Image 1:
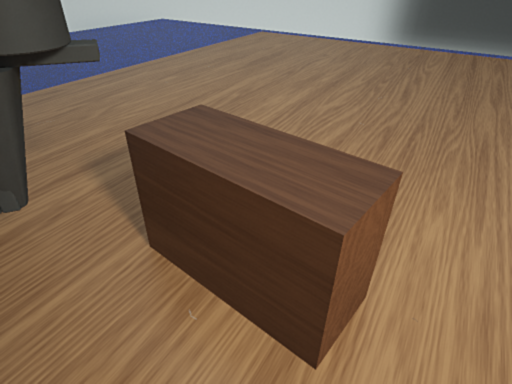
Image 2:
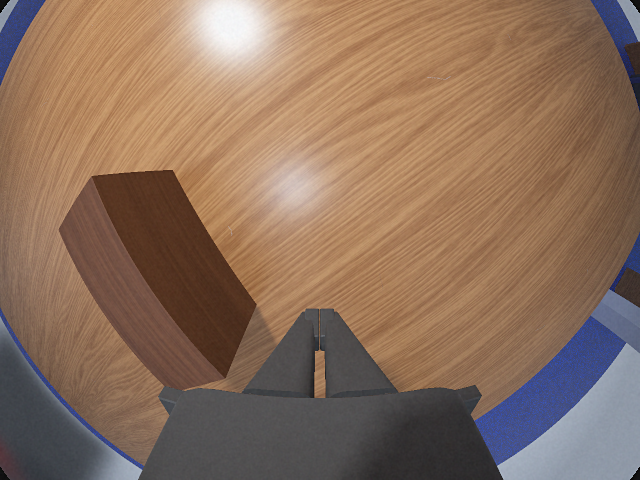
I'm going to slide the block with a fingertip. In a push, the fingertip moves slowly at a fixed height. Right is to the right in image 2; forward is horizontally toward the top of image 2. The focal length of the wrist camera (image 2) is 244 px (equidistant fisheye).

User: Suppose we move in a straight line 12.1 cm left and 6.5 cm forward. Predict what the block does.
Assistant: It slides, and turns counterclockwise by about 15° (seen from above).

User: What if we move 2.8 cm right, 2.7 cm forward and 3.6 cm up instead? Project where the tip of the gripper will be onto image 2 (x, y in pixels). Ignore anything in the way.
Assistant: (408, 303)

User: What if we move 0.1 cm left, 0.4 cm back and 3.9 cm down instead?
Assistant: (318, 287)
